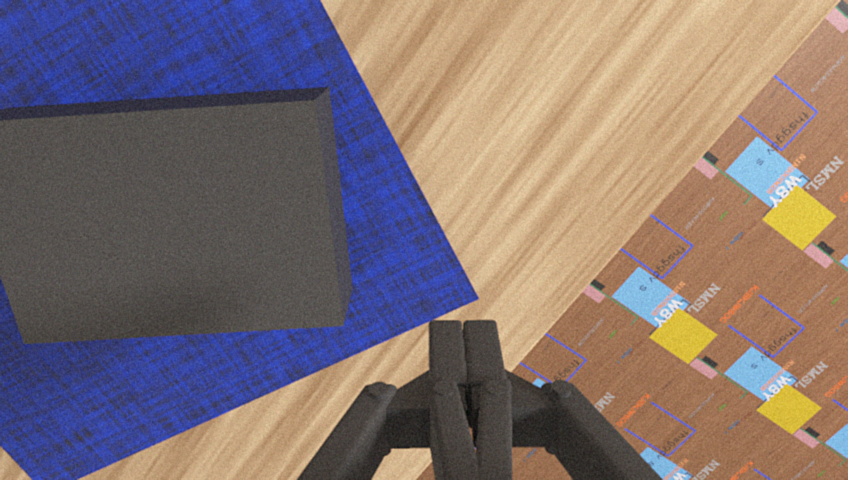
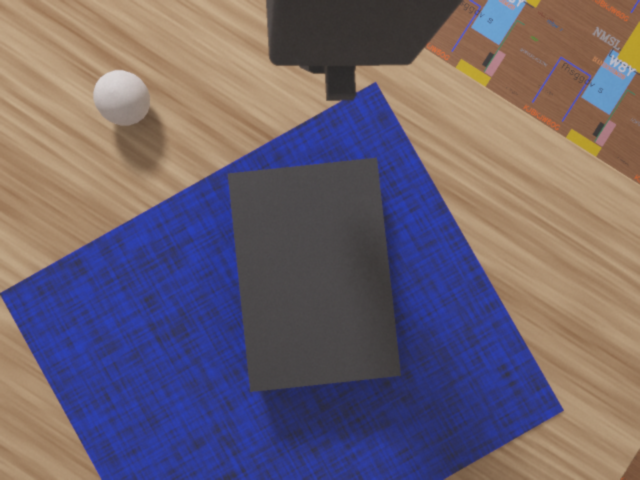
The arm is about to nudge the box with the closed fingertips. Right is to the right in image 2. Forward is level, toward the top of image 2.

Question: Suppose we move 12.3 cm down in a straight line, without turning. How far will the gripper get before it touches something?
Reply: About 11.4 cm
